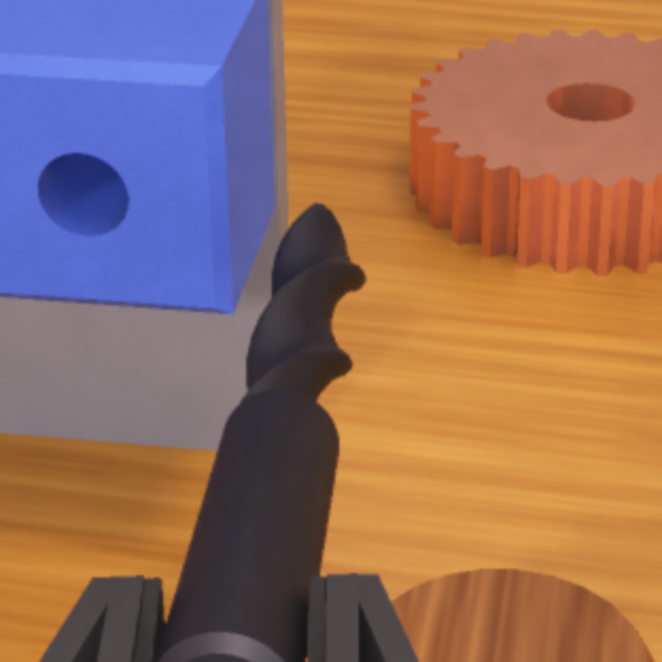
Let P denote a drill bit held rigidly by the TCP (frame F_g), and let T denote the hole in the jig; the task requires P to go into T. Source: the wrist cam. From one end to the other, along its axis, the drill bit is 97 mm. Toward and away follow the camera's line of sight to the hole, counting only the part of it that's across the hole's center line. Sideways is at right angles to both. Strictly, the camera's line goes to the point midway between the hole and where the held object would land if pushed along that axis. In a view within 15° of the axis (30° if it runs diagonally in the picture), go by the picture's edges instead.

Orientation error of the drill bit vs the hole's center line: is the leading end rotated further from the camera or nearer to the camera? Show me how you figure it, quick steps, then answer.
If it were straight, the drill bit would be seen about 31° from end-on
It's seen about 18° from end-on
Its tail end leans 31 - 18 = 13° nearer to the camera, so its leading end points further from the camera
Answer: further
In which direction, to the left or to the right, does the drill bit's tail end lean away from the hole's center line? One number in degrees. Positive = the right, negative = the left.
0
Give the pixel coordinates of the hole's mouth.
(83, 195)
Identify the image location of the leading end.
(325, 245)
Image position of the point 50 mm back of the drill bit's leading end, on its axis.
(285, 425)
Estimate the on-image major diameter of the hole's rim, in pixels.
95 px
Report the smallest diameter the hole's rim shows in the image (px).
79 px
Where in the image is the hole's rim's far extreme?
(68, 231)
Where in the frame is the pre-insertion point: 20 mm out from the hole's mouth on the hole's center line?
(31, 286)
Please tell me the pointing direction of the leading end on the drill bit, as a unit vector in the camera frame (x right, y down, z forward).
[0.05, -0.36, 0.93]
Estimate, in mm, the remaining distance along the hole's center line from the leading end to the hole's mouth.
2.3 mm
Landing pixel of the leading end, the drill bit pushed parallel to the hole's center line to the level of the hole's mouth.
(329, 235)
